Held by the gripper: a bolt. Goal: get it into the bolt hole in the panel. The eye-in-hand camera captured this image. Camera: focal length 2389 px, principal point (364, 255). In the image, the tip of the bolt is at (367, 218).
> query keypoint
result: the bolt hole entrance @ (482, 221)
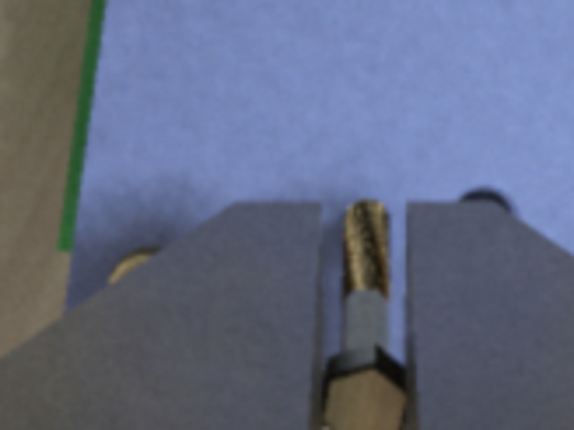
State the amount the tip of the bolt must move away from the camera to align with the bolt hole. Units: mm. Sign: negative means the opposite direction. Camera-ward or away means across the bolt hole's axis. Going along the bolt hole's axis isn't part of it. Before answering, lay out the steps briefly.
Leading end at (367, 218), bolt hole at (482, 221)
Gap along the axis ≈ 1.0 mm
Pushed straight in, it lands at (367, 212)
Its miss has a component of 15.8 px closer to the camera
Scale that way ≈ 14.4 px/mm
Offset = 15.8 / 14.4 = 1.1 mm
So: 1.1
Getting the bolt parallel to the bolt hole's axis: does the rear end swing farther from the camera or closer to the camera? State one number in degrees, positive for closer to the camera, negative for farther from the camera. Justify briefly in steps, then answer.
If it were straight, the bolt would be seen about 21° from end-on
It's seen about 22° from end-on
Its rear end leans 22 - 21 = 1° farther from the camera, so its leading end points closer to the camera
So: 1
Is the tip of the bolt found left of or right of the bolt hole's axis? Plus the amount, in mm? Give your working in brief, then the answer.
Leading end at (367, 218), bolt hole at (482, 221)
Gap along the axis ≈ 1.0 mm
Pushed straight in, it lands at (367, 212)
Its miss has a component of 114.0 px left
Scale that way ≈ 15.5 px/mm
Offset = 114.0 / 15.5 = 7.4 mm
So: 7.4 mm left
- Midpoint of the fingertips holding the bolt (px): (363, 329)
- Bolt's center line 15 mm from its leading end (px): (366, 315)
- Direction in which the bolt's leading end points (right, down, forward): [0.01, -0.39, 0.92]
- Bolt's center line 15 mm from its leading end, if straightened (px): (367, 312)
